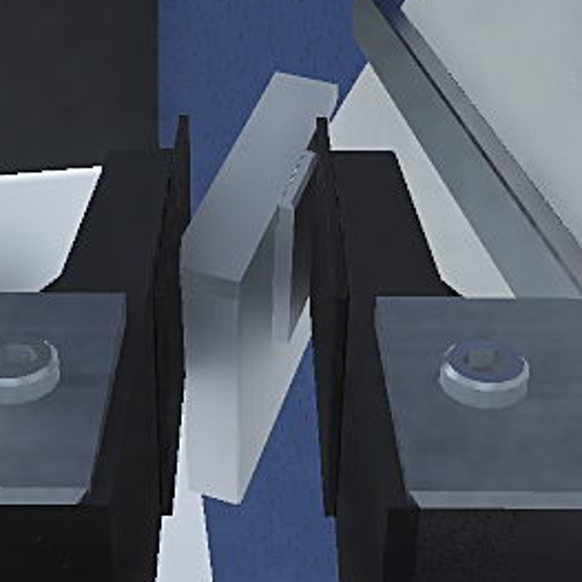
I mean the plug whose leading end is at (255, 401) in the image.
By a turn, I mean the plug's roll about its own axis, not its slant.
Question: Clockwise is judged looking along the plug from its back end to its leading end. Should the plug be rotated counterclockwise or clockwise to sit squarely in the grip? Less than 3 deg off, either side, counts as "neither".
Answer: Counterclockwise
